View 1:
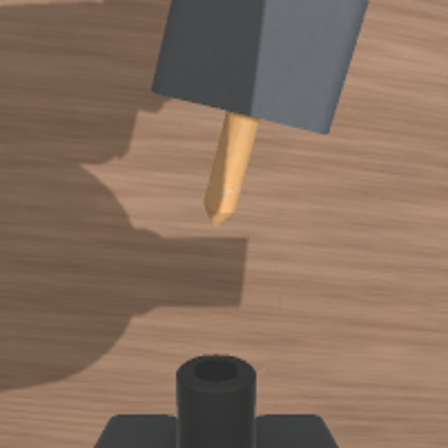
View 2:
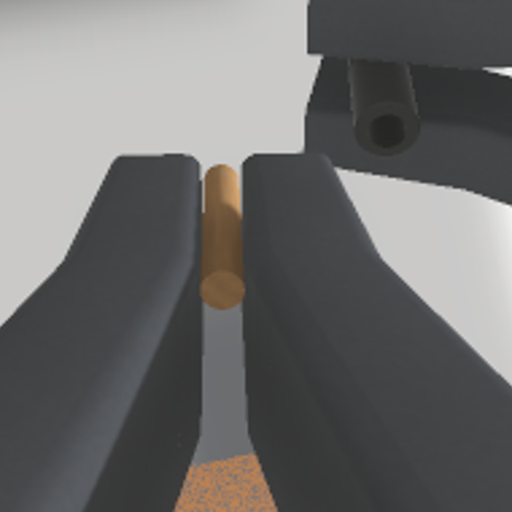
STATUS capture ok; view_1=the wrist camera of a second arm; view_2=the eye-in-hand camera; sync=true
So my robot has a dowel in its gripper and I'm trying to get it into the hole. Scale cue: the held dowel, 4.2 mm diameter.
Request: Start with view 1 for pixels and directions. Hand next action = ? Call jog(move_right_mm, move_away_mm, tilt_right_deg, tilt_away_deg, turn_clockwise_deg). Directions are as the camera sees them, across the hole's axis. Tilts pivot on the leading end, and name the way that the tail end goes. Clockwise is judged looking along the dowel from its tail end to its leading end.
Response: jog(0.1, -21.3, -14, 4, 0)
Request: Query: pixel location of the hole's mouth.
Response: (216, 370)
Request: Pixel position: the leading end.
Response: (214, 224)
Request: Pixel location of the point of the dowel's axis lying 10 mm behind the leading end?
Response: (234, 151)
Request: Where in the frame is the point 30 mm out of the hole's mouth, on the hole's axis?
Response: (216, 90)
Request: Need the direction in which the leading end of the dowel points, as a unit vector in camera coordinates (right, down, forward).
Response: [-0.24, 0.87, 0.43]
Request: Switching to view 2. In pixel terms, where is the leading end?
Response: (221, 173)
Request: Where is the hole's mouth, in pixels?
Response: (387, 131)
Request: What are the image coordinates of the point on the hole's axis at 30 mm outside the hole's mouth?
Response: (408, 280)
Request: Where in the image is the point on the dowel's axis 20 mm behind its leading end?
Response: (221, 241)
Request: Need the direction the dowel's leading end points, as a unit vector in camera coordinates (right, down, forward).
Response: [-0.02, -0.22, 0.97]
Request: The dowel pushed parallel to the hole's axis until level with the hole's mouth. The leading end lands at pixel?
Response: (225, 130)
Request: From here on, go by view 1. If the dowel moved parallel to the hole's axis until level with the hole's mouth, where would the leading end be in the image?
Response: (214, 296)
